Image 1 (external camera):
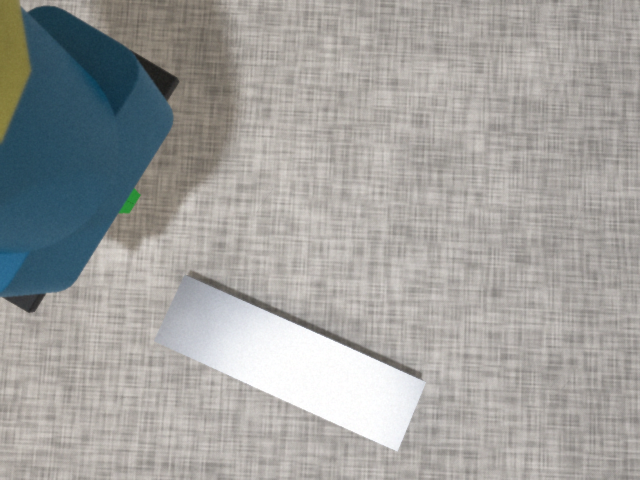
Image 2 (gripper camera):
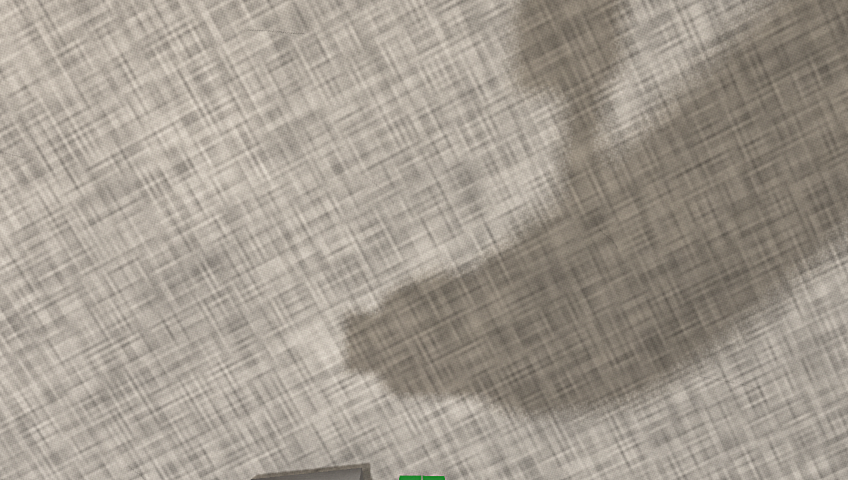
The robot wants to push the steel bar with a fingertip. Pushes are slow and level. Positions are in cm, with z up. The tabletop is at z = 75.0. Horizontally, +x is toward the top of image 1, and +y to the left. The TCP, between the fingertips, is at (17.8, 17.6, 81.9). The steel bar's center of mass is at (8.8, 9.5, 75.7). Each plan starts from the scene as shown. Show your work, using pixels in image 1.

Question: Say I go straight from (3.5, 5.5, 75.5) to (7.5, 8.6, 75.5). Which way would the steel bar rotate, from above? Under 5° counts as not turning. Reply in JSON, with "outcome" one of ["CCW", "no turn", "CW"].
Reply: Center of mass: (290, 360)
Path: (355, 447) to (305, 381)
Looking along the push, its line passes 0.1 cm left of the center of mass.
The fingertip meets that side 62° from head-on, so it slides along it, and the force ends up right of the center of mass.
That turns it counterclockwise.
Answer: {"outcome": "CCW"}

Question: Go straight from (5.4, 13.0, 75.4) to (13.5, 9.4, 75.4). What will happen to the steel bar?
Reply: Center of mass: (290, 360)
Path: (233, 416) to (291, 285)
Looking along the push, its line passes 1.8 cm left of the center of mass.
Pushing on the left turns it clockwise.
Answer: It slides, and turns clockwise by about 45° (seen from above).

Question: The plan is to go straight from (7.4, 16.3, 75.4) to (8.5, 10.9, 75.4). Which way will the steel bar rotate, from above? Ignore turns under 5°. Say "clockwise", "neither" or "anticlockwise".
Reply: Center of mass: (290, 360)
Path: (181, 382) to (267, 364)
The line of the push goes through the center of mass.
The fingertip meets that side 55° from head-on, so it slides along it, and the force ends up left of the center of mass.
That turns it clockwise.
Answer: clockwise

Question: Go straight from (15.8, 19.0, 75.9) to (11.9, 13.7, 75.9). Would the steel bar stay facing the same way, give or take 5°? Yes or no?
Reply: Center of mass: (290, 360)
Path: (138, 246) to (222, 310)
The line of the push goes through the center of mass.
That leaves almost no lever to turn it.
Answer: Yes

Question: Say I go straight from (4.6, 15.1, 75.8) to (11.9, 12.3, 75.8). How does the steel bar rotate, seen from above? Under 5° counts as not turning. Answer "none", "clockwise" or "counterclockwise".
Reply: Center of mass: (290, 360)
Path: (197, 430) to (244, 310)
Looking along the push, its line passes 3.7 cm left of the center of mass.
Pushing on the left turns it clockwise.
Answer: clockwise
